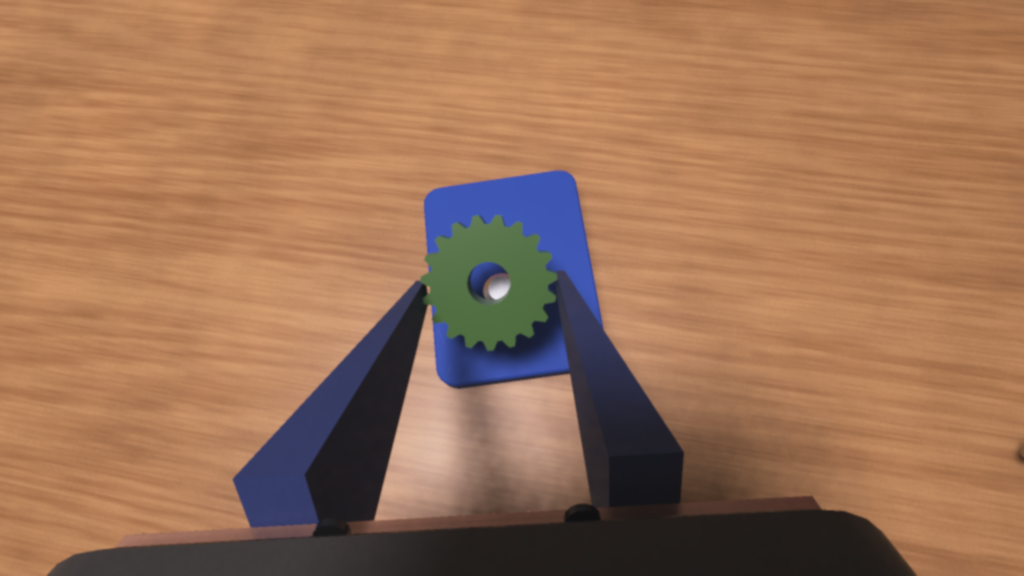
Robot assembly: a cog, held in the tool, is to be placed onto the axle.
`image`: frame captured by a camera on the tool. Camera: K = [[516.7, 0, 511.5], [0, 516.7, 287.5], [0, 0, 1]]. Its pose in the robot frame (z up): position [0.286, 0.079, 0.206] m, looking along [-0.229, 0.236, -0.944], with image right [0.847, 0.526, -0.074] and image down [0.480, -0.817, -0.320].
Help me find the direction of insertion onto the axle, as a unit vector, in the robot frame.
[0.00, 0.00, -1.00]

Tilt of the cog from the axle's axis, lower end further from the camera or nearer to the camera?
Further

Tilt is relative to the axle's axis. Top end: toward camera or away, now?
toward

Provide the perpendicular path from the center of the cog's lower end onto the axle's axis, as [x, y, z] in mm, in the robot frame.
[2.0, 1.4, 0.0]

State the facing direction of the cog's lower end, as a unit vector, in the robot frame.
[-0.27, 0.35, -0.90]

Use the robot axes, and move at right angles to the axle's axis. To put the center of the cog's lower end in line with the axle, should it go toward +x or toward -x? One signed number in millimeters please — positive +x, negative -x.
2.0
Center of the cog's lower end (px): (490, 279)
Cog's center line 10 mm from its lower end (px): (488, 283)
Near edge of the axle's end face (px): (504, 299)
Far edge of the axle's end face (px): (497, 277)
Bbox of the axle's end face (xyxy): [488, 276, 513, 300]
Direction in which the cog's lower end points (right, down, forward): [0.02, -0.12, 0.99]
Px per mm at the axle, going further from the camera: 2.7
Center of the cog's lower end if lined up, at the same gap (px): (498, 279)
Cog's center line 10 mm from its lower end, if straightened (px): (487, 269)
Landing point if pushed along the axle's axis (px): (493, 288)
